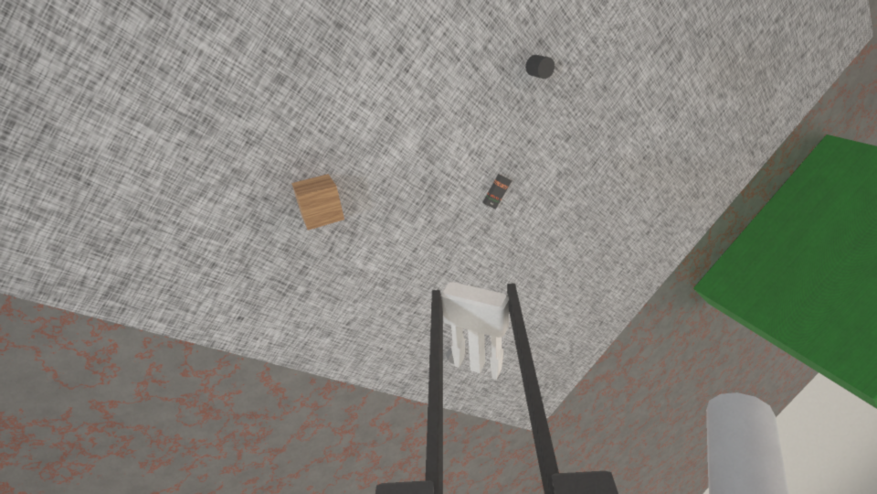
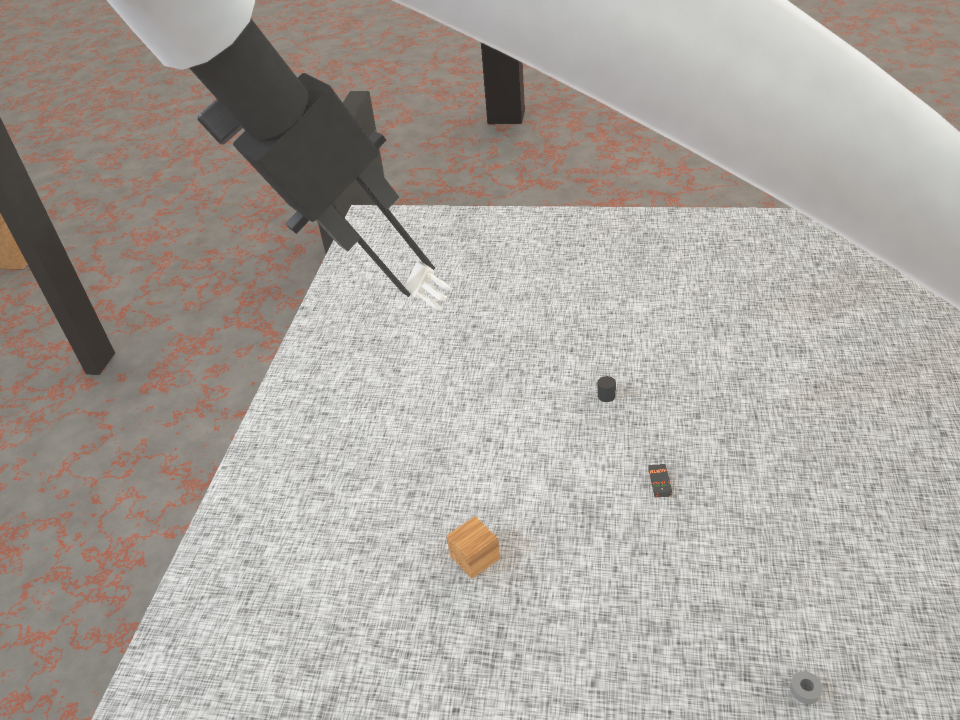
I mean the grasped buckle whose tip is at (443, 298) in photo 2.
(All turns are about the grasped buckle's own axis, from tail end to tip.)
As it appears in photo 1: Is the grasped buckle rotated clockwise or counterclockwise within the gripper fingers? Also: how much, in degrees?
clockwise, 25.4°
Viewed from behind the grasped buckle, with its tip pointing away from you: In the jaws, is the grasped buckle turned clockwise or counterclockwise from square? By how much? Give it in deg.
clockwise, 25.4°
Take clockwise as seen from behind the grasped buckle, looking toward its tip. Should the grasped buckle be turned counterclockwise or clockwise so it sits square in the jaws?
counterclockwise
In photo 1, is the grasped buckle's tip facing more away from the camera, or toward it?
away
